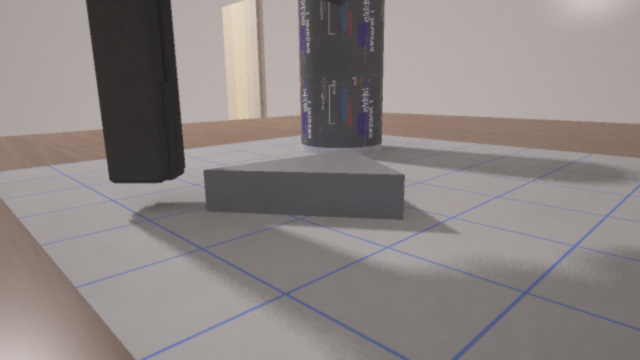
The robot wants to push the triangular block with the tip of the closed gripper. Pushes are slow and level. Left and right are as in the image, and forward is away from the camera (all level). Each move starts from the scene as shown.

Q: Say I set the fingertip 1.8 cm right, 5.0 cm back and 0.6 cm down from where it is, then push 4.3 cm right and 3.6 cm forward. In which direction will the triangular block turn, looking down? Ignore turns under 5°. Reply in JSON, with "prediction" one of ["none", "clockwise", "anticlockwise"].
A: {"prediction": "clockwise"}

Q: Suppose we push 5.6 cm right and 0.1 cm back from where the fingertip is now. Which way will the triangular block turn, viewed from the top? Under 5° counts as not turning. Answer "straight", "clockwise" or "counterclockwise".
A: counterclockwise

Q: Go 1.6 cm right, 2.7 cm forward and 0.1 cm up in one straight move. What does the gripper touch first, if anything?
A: Nothing

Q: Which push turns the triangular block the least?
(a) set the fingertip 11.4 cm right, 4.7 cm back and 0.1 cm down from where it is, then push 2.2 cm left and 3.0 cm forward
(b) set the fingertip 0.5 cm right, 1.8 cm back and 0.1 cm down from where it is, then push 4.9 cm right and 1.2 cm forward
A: (b)

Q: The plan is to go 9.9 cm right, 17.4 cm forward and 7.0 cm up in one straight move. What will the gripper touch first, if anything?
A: The can

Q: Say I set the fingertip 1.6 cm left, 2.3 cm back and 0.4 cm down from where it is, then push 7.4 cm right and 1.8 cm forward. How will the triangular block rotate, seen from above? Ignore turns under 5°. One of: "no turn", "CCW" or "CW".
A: no turn
